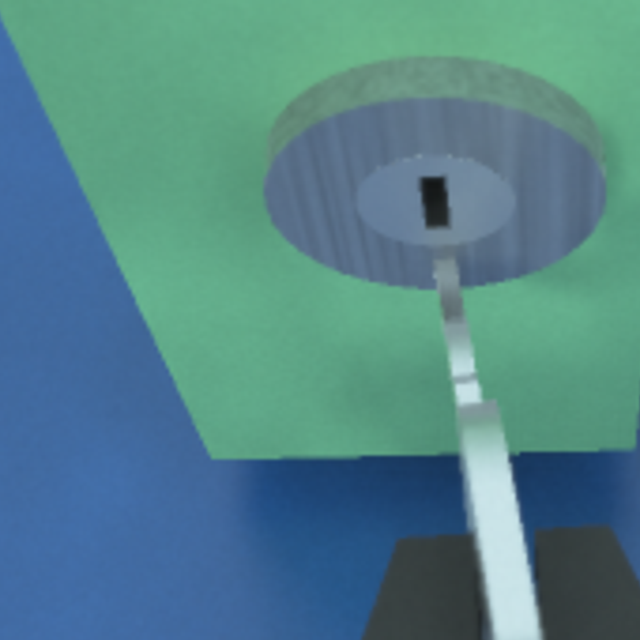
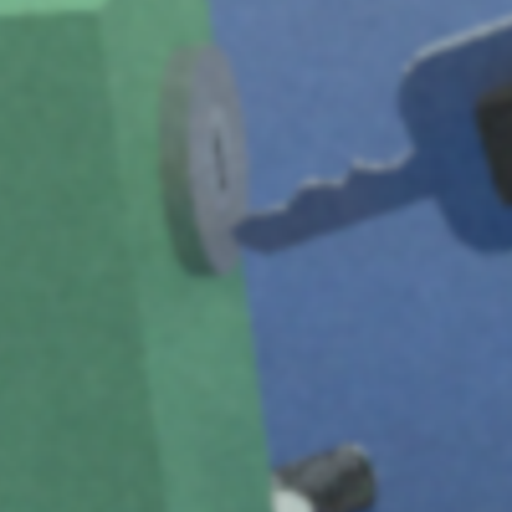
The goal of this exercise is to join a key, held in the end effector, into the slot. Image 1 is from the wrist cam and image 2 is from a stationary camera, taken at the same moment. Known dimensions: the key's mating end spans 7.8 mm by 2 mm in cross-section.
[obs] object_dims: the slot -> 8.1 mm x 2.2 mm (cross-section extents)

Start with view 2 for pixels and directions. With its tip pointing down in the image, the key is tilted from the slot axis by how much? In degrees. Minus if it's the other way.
17
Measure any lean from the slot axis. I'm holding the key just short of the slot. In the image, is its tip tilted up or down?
Down
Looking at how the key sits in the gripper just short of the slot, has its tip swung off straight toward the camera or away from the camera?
Its tip has swung 3° toward the camera.
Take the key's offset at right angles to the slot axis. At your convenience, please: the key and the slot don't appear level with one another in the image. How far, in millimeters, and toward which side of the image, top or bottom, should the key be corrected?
Toward the top, 9.5 mm
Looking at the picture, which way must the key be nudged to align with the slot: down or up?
Up
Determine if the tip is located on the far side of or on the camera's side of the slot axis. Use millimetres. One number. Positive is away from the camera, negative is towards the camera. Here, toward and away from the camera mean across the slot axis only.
3.2
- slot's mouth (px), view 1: (435, 202)
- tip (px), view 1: (445, 268)
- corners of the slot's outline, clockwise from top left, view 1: (418, 176), (445, 175), (451, 227), (425, 228)
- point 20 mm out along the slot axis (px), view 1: (434, 411)
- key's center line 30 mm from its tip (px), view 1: (488, 526)
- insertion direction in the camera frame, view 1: [0.00, -0.90, 0.43]
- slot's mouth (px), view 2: (219, 159)
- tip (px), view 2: (233, 233)
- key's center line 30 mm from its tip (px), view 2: (458, 153)
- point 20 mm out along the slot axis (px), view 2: (376, 151)
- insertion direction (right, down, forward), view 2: [-0.91, 0.06, 0.41]
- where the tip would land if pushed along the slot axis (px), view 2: (229, 233)
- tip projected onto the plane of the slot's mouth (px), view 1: (445, 263)
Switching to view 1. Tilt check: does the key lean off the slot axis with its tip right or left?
left
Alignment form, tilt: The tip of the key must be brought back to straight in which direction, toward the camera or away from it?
The tip must be brought back 16° toward the camera.
